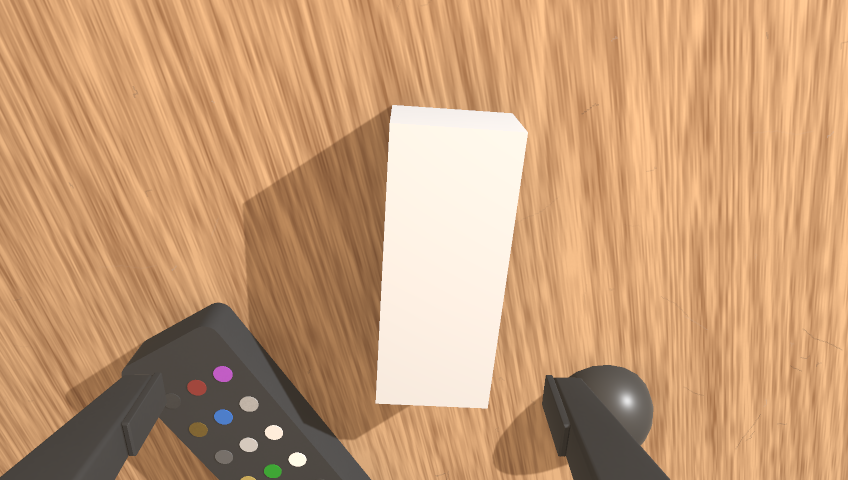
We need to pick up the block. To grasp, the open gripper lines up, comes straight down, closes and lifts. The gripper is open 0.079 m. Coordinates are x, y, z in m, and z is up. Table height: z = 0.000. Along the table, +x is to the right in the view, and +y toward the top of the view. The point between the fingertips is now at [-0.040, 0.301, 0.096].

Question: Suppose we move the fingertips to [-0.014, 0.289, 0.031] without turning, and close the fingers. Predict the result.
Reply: The fingers miss it, and close on air.
